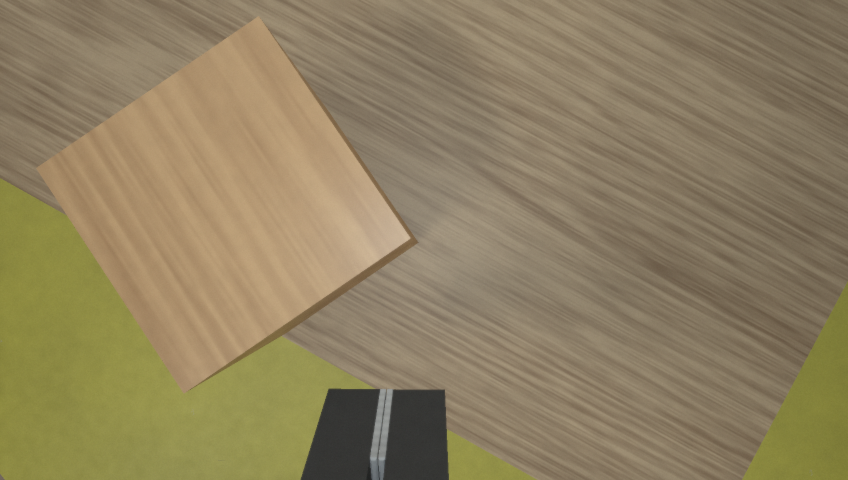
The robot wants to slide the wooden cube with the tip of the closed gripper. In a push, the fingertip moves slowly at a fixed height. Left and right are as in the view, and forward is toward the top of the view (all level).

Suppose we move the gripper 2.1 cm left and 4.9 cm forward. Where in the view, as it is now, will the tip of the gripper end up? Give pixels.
[304, 222]

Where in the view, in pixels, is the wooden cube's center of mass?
[276, 214]

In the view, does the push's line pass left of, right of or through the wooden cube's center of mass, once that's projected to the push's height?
Right of it

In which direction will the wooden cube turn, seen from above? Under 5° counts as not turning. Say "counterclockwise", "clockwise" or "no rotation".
counterclockwise

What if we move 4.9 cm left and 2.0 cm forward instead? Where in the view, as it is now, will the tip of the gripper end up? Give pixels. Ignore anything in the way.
[192, 336]

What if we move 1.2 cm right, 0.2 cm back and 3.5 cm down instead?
[433, 380]

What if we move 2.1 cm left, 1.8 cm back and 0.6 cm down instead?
[310, 476]

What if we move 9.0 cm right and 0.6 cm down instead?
[737, 411]

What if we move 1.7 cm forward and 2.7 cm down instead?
[397, 326]
